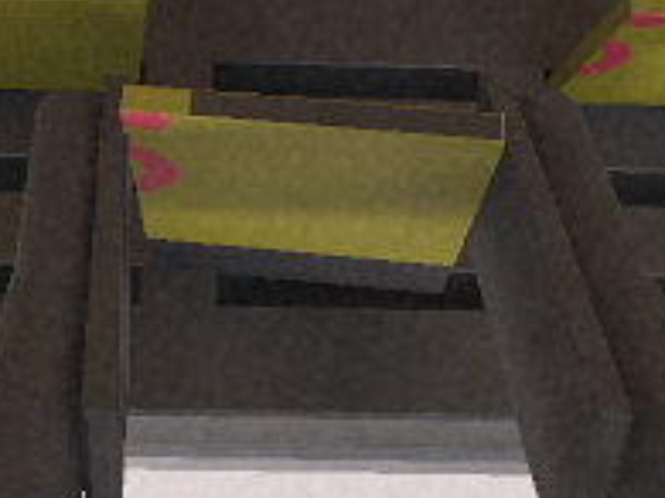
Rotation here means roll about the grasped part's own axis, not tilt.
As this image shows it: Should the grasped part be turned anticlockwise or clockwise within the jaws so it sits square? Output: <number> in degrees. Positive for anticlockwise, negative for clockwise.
6

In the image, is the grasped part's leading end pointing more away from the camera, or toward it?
Away
